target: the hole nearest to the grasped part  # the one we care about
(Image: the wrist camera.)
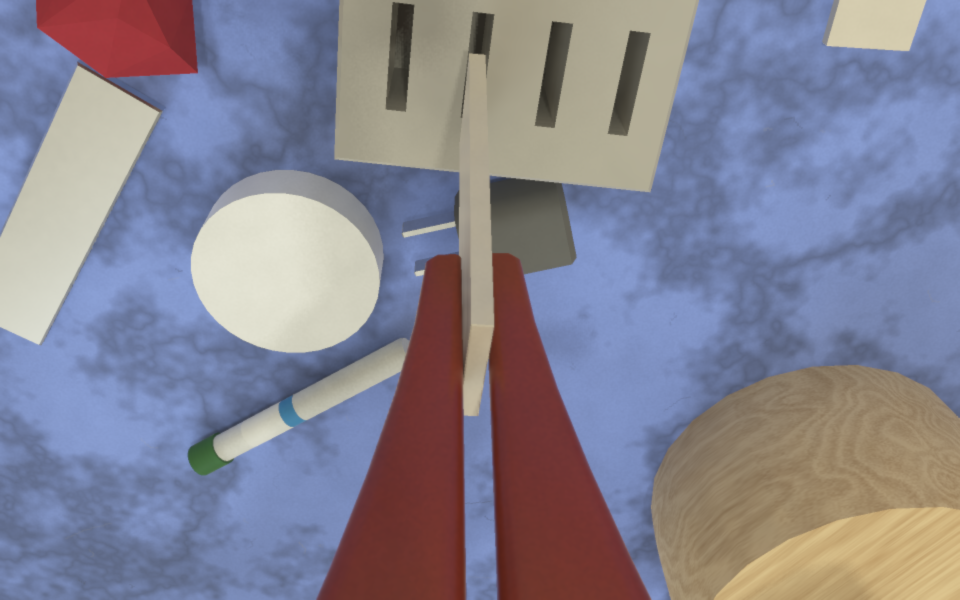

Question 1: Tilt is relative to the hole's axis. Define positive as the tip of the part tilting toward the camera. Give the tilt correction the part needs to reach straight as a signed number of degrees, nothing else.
-13.4
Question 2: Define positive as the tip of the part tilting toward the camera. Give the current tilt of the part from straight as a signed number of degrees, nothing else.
13.4
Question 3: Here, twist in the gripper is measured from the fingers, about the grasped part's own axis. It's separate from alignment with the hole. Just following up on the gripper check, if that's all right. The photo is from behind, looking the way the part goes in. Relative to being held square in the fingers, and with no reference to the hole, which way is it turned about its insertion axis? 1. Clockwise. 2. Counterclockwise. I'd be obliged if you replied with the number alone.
1
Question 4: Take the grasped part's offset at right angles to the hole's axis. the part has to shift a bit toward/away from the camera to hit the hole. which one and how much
toward, 5 mm
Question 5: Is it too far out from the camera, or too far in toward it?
Too far out from the camera, 5 mm.
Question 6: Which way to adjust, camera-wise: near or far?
Near.
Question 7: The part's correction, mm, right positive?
1 mm
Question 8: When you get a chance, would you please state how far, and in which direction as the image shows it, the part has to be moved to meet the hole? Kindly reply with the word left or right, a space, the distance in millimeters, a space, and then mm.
right 1 mm
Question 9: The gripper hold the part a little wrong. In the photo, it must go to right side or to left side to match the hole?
Right side
